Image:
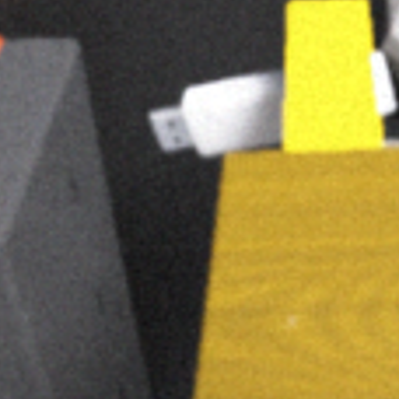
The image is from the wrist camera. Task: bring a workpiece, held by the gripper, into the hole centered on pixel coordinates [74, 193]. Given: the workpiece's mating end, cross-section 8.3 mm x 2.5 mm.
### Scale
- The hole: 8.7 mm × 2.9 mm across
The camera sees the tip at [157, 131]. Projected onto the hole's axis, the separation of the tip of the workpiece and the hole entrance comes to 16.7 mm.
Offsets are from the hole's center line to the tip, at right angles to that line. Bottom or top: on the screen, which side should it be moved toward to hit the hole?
bottom

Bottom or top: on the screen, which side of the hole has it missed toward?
top

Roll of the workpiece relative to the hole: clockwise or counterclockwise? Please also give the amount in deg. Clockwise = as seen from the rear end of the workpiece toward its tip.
Can't tell exactly from this view: probably between 29.0° clockwise and 6.0° counterclockwise. A closer look or another angle would help.

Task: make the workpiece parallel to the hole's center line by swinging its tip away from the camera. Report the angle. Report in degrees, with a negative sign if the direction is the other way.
-7.4

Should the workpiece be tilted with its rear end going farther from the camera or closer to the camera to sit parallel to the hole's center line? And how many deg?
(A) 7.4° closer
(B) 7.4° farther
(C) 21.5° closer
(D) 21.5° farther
B

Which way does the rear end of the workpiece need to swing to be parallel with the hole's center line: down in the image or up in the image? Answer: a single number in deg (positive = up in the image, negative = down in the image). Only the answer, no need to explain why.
-9.5

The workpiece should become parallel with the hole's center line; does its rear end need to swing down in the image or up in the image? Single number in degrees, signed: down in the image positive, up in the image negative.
+9.5

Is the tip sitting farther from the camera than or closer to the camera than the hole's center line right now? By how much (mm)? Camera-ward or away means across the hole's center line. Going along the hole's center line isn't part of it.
Hard to tell from this view: somewhere between 12.0 mm closer and 1.0 mm closer. A closer look or another angle would help.
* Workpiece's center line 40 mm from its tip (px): [378, 84]
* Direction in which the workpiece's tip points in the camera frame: [-0.95, 0.24, 0.21]
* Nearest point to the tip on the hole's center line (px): [163, 192]
